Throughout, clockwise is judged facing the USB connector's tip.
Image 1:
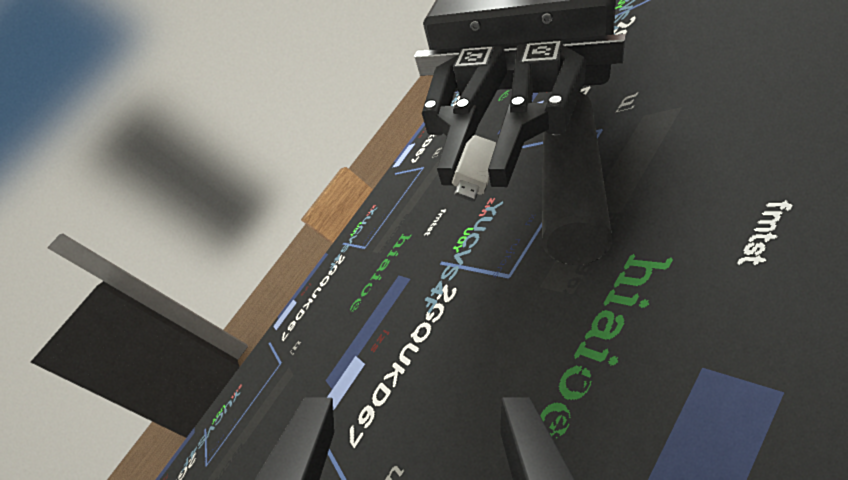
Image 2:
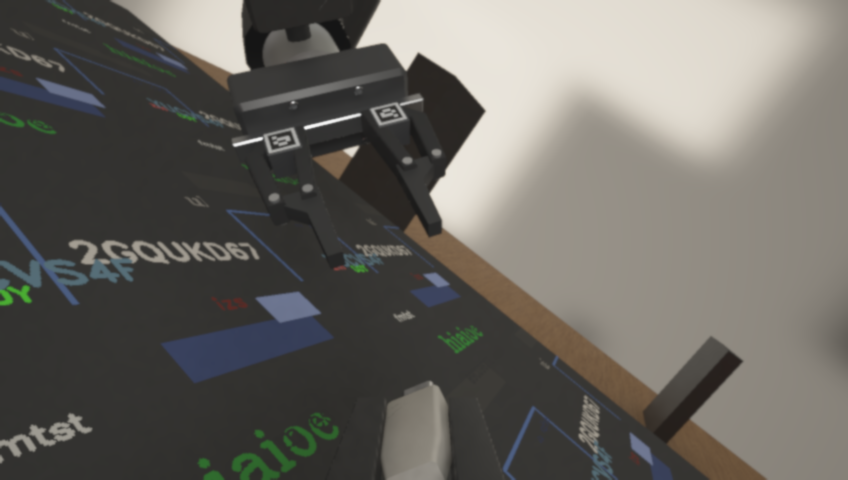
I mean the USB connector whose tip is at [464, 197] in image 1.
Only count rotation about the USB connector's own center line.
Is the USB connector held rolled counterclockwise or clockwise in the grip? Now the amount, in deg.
24° clockwise
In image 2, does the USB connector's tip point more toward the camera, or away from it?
away
